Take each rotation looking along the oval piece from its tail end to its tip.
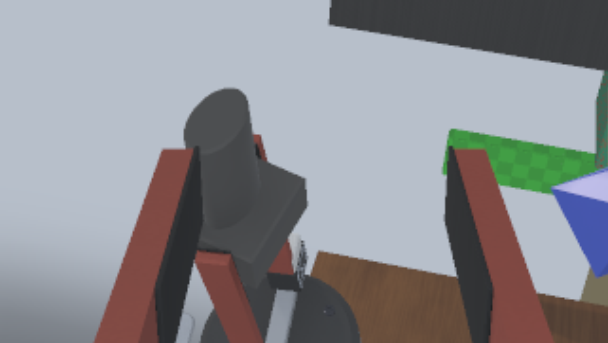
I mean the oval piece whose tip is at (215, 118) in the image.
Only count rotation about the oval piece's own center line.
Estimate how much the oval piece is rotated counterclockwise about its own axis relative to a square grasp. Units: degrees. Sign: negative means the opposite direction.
+18
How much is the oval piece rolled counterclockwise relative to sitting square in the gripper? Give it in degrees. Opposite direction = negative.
+18
